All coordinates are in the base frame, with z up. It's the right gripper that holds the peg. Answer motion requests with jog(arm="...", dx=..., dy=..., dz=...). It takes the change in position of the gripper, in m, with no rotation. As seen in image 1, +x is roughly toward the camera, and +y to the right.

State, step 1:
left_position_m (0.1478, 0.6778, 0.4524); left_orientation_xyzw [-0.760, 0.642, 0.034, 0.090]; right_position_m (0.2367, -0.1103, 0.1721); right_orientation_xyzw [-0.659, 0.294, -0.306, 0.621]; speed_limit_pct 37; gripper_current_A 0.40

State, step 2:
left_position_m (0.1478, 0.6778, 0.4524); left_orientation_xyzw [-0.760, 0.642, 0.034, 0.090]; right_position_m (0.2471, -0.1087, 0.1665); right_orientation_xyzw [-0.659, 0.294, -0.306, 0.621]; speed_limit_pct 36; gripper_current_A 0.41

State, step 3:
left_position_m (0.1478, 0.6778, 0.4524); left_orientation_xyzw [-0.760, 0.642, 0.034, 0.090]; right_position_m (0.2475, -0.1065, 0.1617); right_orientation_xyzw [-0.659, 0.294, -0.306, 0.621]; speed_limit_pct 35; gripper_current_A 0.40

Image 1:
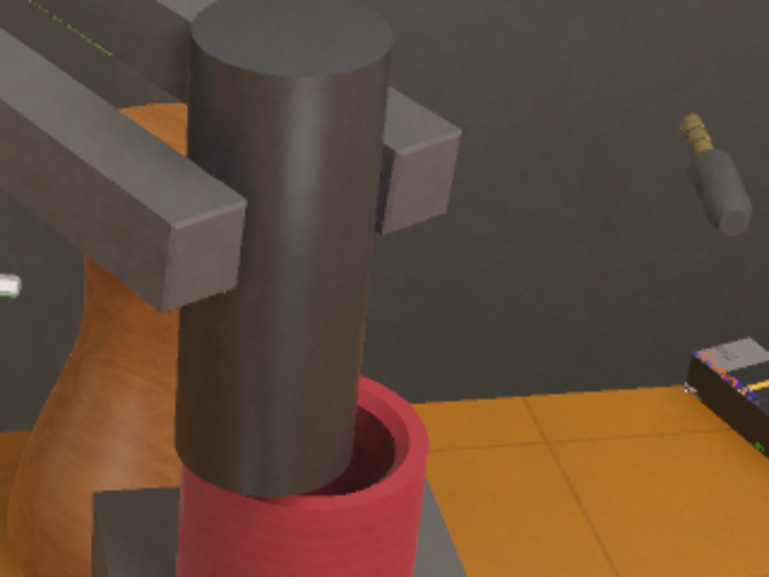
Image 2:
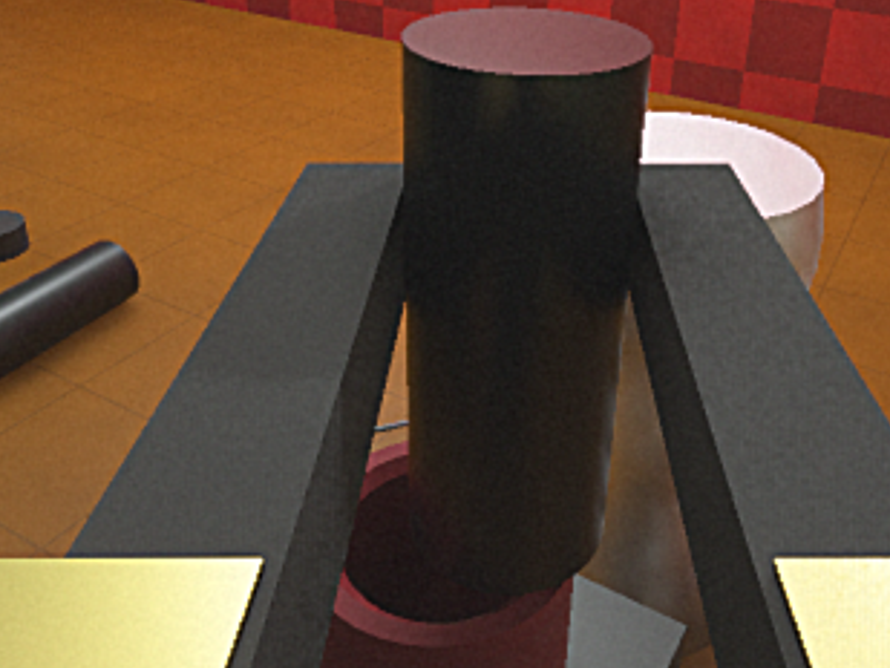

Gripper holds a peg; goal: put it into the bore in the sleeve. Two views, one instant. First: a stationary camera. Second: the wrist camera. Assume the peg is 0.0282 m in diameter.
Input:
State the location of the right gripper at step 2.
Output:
(0.2471, -0.1087, 0.1665)
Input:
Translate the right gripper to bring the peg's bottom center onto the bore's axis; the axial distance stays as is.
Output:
jog(arm="right", dx=-0.0063, dy=0.0070, dz=0.0000)
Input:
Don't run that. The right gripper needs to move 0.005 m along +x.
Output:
jog(arm="right", dx=0.0050, dy=0.0000, dz=0.0000)
